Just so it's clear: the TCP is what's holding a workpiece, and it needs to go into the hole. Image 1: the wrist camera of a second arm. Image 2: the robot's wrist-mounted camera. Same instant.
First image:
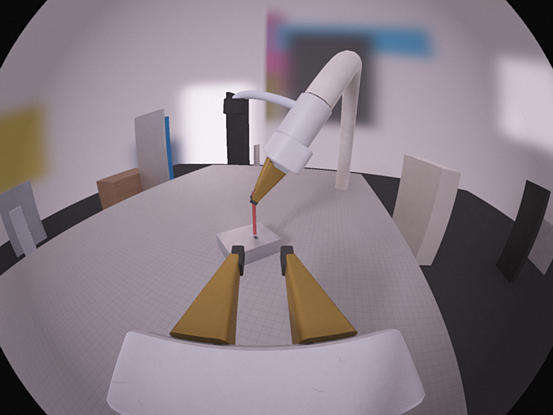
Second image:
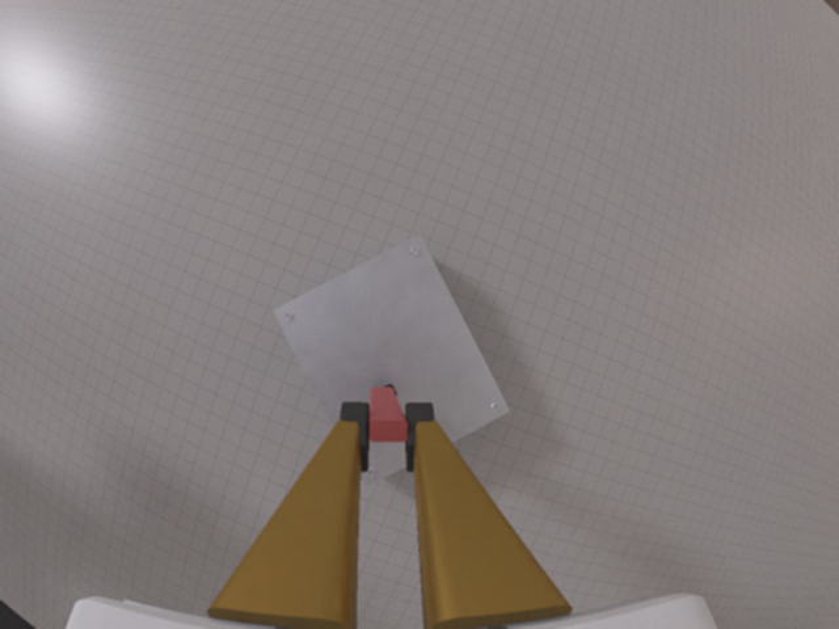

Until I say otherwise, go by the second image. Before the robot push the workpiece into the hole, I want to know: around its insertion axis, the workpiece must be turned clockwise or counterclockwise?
Counterclockwise

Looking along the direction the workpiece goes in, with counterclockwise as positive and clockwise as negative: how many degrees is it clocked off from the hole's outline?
-28°

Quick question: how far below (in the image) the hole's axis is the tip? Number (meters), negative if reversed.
-0.0015

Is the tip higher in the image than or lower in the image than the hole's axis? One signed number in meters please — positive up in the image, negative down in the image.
0.0015

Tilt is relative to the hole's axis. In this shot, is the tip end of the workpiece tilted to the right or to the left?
It's tilted to the left.

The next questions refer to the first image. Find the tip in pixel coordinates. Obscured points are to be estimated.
(254, 233)

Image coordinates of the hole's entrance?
(255, 237)

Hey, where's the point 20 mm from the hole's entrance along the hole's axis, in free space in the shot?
(255, 227)

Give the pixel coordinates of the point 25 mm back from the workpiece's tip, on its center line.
(254, 220)

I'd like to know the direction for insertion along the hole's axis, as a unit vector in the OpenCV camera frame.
[-0.01, 0.92, 0.38]

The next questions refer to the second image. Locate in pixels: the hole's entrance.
(384, 395)

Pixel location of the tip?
(382, 394)

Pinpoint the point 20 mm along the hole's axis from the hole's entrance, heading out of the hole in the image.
(383, 401)

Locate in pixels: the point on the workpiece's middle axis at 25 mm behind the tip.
(383, 403)

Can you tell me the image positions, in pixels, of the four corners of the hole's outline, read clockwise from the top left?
(369, 393), (391, 382), (399, 396), (376, 408)

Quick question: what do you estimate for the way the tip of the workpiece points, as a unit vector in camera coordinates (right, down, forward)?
[-0.11, 0.04, 0.99]

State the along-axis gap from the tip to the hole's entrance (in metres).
0.0087

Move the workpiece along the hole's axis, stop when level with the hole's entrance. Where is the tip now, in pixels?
(382, 391)

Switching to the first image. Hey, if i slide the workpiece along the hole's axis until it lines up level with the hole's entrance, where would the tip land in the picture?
(255, 237)
